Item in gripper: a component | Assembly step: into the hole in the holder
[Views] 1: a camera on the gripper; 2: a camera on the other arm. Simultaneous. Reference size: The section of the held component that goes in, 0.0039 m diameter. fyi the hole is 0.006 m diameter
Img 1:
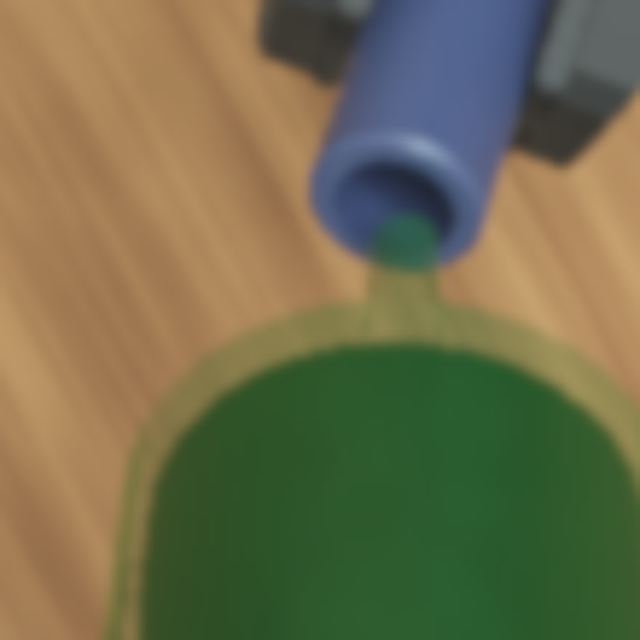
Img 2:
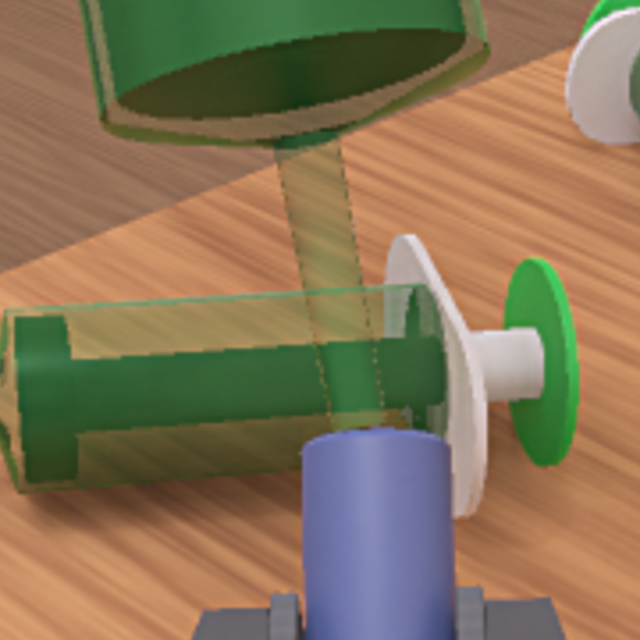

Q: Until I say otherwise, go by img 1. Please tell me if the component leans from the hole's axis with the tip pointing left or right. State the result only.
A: left
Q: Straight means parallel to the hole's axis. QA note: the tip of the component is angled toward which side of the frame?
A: Left
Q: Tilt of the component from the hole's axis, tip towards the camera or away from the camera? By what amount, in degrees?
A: away, 9°
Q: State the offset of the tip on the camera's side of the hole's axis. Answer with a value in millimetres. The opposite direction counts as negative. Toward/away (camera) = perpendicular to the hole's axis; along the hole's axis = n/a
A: -0.7
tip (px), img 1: (404, 241)
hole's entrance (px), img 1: (394, 209)
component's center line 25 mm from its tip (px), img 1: (396, 594)
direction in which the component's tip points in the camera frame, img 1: [0.01, -0.65, 0.76]
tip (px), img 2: (360, 428)
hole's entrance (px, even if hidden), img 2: (376, 444)
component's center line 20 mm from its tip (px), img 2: (297, 96)
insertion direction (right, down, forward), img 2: [0.03, 0.97, -0.26]
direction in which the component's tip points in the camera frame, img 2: [0.19, 0.98, -0.09]
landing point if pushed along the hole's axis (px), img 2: (360, 447)
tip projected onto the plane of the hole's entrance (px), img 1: (409, 226)
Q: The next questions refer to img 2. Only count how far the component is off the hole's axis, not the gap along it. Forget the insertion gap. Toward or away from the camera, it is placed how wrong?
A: Too far away from the camera
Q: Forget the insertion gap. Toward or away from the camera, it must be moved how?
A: Toward the camera
